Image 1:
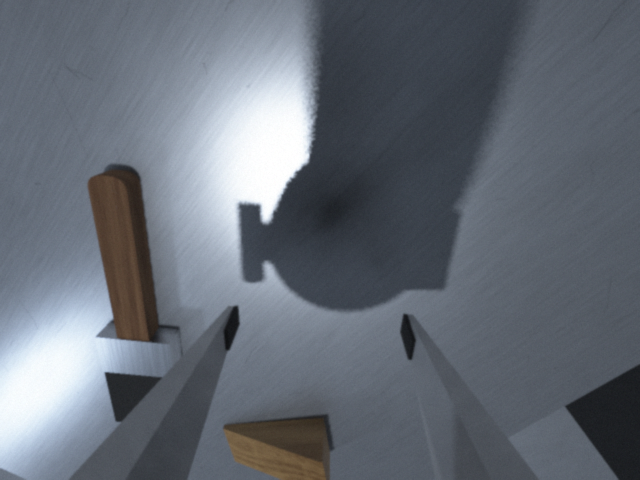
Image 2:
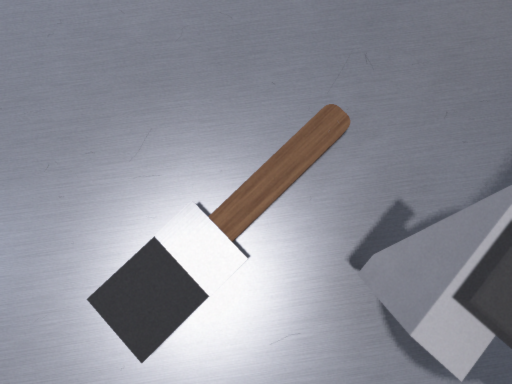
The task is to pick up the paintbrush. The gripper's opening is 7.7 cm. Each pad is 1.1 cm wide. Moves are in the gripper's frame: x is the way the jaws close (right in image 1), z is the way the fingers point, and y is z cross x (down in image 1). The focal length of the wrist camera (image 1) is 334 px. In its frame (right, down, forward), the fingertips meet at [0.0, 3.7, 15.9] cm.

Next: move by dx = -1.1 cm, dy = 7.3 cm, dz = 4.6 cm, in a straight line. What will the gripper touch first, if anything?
The table

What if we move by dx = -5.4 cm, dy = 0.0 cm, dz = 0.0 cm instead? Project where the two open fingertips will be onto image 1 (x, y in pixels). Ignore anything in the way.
[127, 309] and [288, 317]
